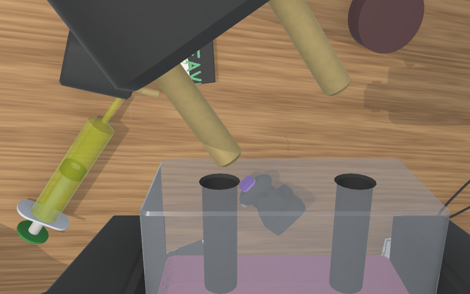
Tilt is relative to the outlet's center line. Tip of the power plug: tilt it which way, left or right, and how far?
33° to the left

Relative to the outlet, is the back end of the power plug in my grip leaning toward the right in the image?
No

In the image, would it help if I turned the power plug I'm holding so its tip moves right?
No

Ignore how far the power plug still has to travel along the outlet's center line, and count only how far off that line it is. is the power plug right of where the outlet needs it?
no

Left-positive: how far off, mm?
0.8 mm

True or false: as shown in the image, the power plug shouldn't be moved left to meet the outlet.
True

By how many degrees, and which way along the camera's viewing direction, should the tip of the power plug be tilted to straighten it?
6° toward the camera

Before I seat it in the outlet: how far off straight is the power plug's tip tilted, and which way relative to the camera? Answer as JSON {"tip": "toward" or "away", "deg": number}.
{"tip": "away", "deg": 6}

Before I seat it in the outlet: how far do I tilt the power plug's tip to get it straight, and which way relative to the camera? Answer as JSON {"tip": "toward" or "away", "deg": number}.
{"tip": "toward", "deg": 6}

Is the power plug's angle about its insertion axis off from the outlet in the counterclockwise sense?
Yes.

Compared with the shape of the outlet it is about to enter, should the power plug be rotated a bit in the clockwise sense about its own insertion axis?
Yes

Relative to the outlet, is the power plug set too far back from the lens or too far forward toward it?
Too far back from the lens, 6.1 mm.

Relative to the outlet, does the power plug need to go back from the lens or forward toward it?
Forward toward the lens, 6.1 mm.
